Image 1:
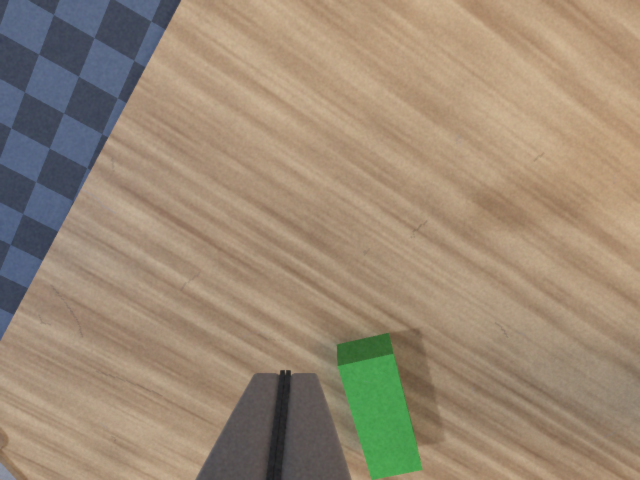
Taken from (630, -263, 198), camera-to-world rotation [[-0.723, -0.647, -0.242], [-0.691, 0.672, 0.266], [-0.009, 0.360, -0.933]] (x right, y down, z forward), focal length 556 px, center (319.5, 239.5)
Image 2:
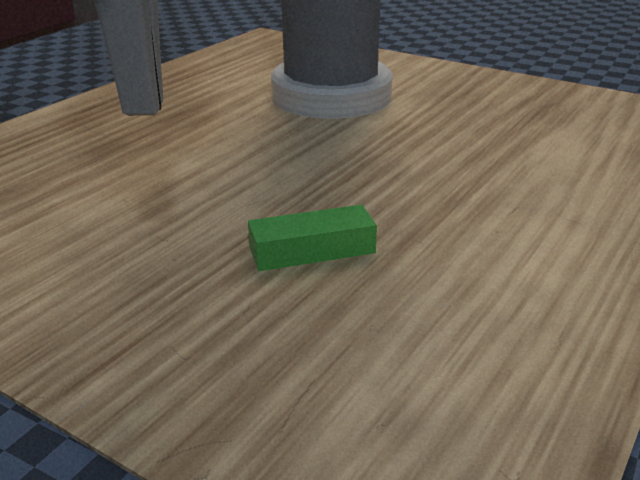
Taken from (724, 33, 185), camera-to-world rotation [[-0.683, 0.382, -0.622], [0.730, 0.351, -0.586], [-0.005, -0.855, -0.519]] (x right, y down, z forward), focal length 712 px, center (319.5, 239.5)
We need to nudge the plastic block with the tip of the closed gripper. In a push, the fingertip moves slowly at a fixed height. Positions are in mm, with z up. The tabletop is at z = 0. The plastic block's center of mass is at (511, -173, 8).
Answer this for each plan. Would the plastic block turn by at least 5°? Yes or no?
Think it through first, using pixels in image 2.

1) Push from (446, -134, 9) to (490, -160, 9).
Center of mass: (312, 236)
Path: (455, 213) to (359, 227)
The line of the push goes through the center of mass.
That leaves almost no lever to turn it.
Answer: No
